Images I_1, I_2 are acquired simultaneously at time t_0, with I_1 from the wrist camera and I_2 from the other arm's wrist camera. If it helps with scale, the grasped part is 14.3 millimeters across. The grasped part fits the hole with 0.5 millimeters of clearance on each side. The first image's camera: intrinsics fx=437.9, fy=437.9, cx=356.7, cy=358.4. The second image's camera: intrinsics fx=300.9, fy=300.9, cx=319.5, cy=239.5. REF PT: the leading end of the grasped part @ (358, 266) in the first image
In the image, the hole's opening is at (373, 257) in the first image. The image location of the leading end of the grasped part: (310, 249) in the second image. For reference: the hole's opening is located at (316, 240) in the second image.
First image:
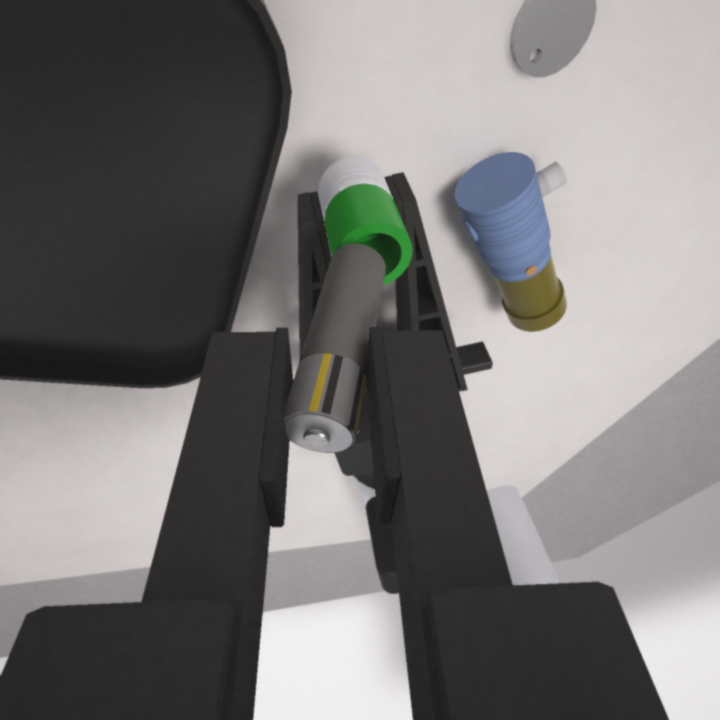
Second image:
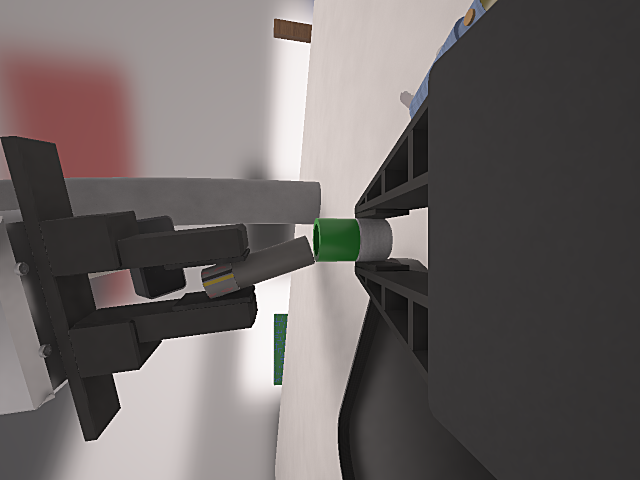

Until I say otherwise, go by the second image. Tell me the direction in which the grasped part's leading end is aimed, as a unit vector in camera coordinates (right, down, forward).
[0.94, -0.31, 0.11]

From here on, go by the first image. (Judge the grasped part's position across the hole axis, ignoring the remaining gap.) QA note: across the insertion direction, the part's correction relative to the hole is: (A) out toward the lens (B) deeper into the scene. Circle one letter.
B

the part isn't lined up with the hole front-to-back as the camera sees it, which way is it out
forward, toward the camera

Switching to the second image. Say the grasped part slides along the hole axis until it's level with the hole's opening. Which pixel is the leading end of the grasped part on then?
(316, 249)

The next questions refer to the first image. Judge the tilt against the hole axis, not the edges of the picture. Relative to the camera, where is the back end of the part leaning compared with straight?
Toward the camera

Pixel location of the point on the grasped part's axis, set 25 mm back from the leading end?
(341, 336)

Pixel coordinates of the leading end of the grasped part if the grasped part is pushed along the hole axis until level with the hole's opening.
(356, 259)

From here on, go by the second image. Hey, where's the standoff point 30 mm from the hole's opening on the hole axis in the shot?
(251, 240)

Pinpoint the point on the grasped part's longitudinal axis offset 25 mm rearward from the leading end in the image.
(259, 266)

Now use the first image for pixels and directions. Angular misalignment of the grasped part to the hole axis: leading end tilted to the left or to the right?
Right

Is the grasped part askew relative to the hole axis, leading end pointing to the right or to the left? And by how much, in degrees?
18° right

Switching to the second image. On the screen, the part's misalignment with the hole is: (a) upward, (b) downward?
(b) downward

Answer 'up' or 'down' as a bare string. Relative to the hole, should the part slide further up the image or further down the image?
up
